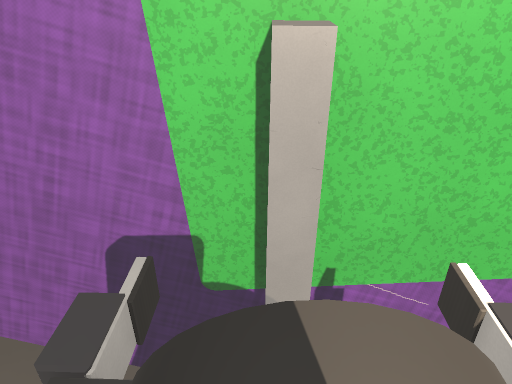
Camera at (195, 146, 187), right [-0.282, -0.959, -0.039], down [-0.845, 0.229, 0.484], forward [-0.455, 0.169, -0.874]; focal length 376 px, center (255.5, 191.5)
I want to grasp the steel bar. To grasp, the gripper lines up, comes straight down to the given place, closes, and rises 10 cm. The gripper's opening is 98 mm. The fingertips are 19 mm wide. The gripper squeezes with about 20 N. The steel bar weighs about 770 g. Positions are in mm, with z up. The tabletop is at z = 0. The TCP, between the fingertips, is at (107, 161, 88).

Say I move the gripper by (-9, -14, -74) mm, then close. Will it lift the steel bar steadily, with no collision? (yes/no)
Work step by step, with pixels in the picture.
Open fingertips: (225, 188) and (415, 190)
Their height above the table: 15 mm
Way in: clear.
The fingers overlap it by 11 mm from their tips.
Width at the pads: 25 mm
Once gripped, the pads press on it head-on.
Weight: about 770 g
Center of mass: (293, 181), 3 mm horizontally from the middle of where it's gripped
The pads can hold that.
Answer: yes

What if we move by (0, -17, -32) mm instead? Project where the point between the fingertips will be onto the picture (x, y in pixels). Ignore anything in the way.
(334, 218)
